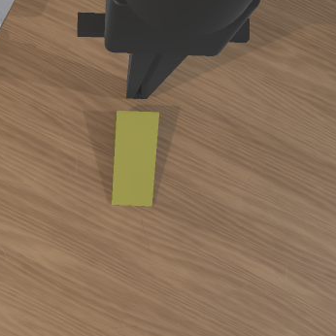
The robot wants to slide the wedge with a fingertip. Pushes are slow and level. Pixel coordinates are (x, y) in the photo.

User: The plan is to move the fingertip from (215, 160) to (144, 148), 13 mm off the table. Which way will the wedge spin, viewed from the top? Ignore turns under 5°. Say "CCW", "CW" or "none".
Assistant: none
